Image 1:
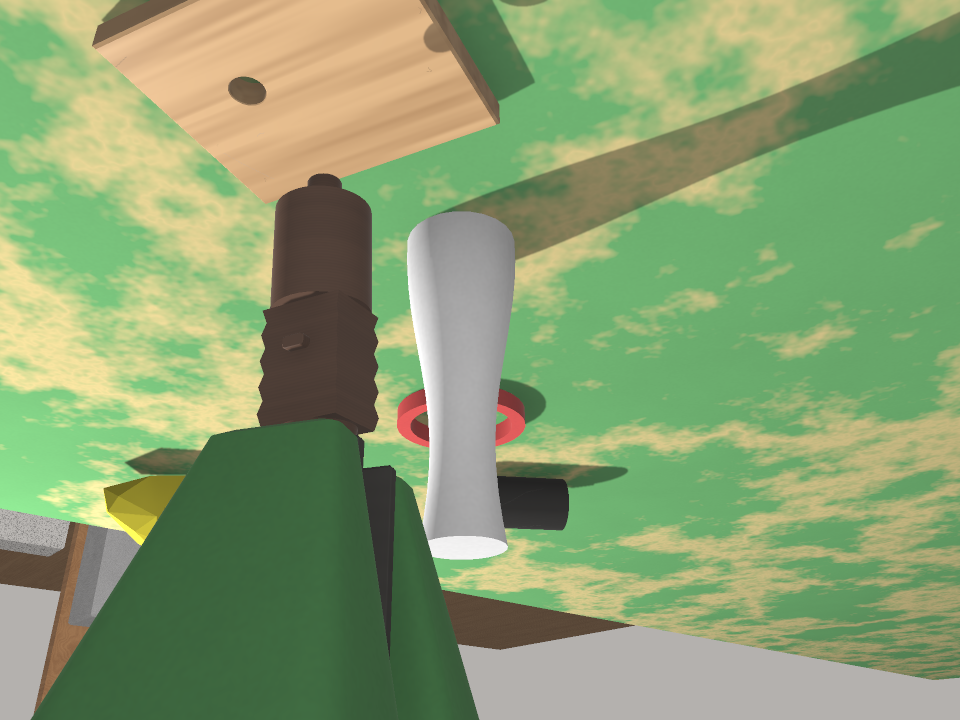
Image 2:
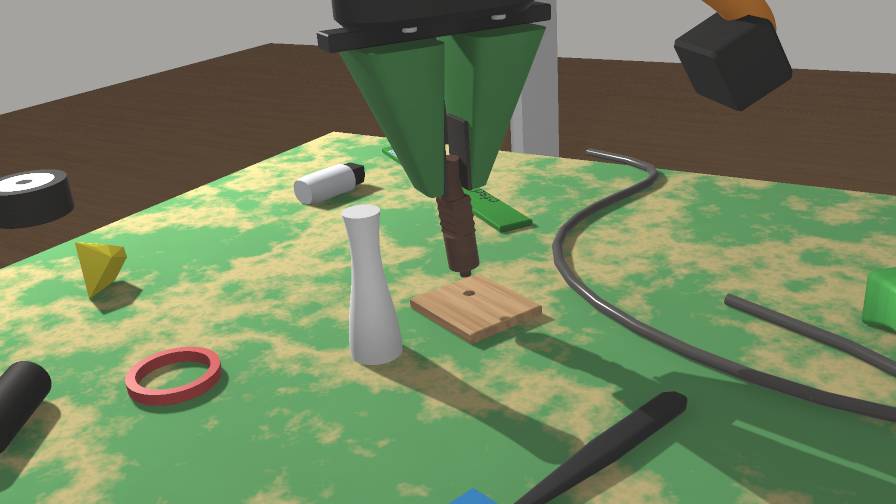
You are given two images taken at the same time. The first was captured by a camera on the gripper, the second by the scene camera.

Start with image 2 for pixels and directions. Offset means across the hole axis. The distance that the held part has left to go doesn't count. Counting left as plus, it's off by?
1.0 mm
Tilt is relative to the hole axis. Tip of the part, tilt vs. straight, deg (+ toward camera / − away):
-3.0°
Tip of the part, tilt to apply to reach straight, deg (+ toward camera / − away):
3.0°
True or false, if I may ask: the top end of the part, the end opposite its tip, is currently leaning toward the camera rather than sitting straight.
True
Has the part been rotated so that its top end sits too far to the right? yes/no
no
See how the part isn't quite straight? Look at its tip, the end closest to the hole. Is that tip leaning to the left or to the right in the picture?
Right
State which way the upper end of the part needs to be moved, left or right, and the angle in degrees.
Right, 5.0 degrees
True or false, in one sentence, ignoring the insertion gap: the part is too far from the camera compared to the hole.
False, it is not too far from the camera.
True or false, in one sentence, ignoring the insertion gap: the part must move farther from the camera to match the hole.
True, it must move farther from the camera.
